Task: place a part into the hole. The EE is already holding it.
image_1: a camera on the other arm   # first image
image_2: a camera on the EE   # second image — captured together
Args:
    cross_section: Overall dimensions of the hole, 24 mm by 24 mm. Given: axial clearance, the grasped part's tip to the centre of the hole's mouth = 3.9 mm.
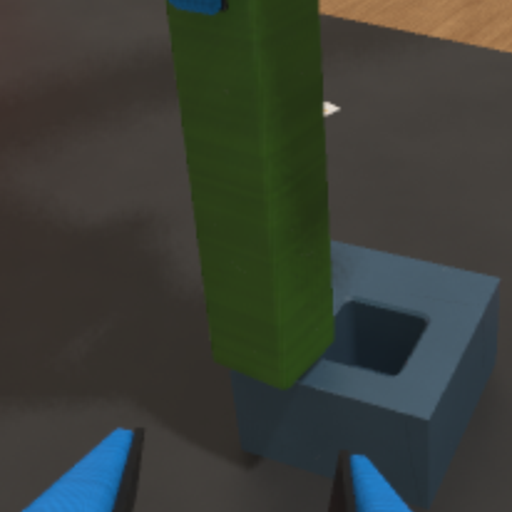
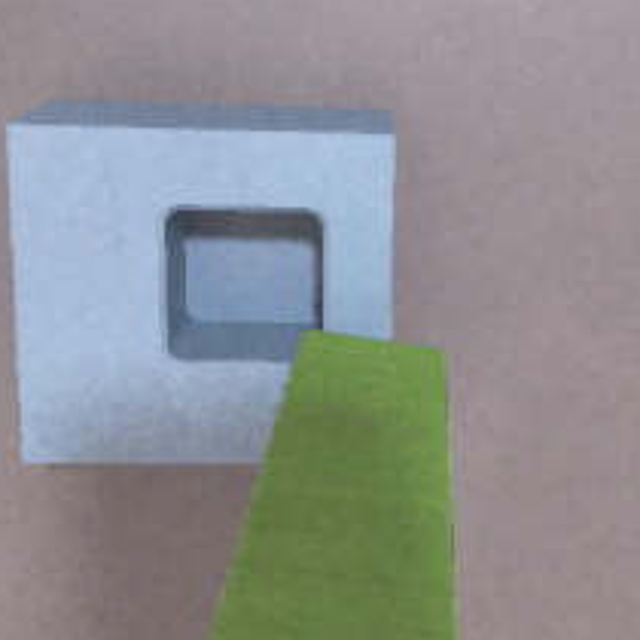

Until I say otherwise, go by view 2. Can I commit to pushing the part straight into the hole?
No. Tilt the part's rear end 2° to the right, pivoting on its leading end. Turn it 8° anticlockwise, as seen from its rear end. Move the part 21.1 mm to the left and 14.6 mm toward the viewer. Then push it straight in.
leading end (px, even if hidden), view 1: [274, 351]
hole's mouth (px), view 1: [369, 333]
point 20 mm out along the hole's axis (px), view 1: [367, 272]
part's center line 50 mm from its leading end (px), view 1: [259, 175]
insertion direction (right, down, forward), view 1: [0.04, 0.83, 0.55]
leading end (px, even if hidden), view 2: [364, 405]
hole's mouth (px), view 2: [244, 289]
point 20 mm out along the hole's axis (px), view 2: [232, 323]
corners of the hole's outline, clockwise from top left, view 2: [163, 210], [323, 214], [322, 364], [166, 362]
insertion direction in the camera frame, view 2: [-0.09, -0.26, 0.96]
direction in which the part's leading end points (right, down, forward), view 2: [-0.05, -0.26, 0.96]
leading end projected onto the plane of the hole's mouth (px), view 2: [364, 397]
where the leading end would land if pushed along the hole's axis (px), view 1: [276, 363]
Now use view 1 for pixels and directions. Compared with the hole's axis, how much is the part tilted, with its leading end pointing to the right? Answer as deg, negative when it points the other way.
-1
